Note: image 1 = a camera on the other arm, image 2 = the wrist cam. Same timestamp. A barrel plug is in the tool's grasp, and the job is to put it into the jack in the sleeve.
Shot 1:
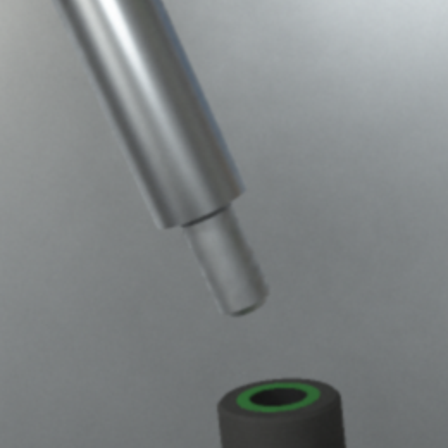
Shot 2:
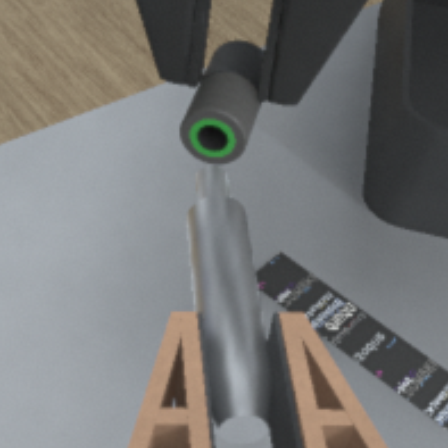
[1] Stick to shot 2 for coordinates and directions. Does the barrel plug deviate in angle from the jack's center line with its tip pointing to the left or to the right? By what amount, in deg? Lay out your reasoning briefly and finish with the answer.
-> Tip at (210, 175)
50 mm back along its center line: (241, 417)
If it were straight, that would be at (120, 407)
The difference has a component of 115.7 px to the right
At about 7.71 px/mm, that's 115.7 / 7.71 = 15.0 mm
Its back end leans asin(15.0 / 50) = 17° that way, so its tip points to the left
Answer: Left, 17°

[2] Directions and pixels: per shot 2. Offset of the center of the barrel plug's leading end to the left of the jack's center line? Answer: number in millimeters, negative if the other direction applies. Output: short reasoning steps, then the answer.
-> Tip at (210, 175), jack at (212, 138)
Gap along the axis ≈ 9.0 mm
Pushed straight in, it lands at (222, 144)
Its miss has a component of 12.0 px to the right
Scale that way ≈ 5.67 px/mm
Offset = 12.0 / 5.67 = 2.1 mm
Answer: -2.1

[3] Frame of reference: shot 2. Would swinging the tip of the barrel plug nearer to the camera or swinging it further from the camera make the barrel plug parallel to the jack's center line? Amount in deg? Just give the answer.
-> Nearer, 5°

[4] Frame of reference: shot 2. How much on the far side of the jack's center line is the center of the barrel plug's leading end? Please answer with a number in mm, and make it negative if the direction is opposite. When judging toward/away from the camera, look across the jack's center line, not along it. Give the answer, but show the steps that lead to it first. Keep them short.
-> Shot 2: tip at (210, 175), jack at (212, 138)
Shot 1: tip at (248, 307), jack at (278, 397)
Let g be the gap along the axis, d the offset away from shot 2's camera, and s the offset to the right in shot 2
s ≈ 2.1 mm
In shot 2 it looks 5.9 mm out along the axis: 0.62 g + 0.78 d - 0.01 s = 5.9
In shot 1 it looks 8.8 mm out along the axis: 0.95 g + 0.31 d + 0.07 s = 8.8
Solving: g = 9.0 mm, d = 0.5 mm
Answer: 0.5

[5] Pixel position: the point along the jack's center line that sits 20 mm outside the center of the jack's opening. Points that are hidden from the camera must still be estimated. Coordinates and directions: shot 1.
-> (257, 196)

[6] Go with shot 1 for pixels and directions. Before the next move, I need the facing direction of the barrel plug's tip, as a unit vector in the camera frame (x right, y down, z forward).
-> [0.42, 0.90, 0.11]

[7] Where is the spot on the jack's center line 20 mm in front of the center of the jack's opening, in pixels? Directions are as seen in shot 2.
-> (182, 210)

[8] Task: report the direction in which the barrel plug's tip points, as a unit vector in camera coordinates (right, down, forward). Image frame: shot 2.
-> [-0.01, -0.69, 0.72]

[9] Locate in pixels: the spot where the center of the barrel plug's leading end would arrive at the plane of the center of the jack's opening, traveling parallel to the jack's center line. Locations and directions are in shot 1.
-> (258, 396)

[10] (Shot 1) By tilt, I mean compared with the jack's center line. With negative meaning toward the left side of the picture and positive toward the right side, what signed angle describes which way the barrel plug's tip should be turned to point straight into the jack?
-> -18°

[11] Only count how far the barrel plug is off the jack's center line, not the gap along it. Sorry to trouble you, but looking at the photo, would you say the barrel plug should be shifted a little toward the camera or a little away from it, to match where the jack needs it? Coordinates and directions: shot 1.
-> toward

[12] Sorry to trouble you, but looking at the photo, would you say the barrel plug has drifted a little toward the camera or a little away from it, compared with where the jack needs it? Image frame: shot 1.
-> away
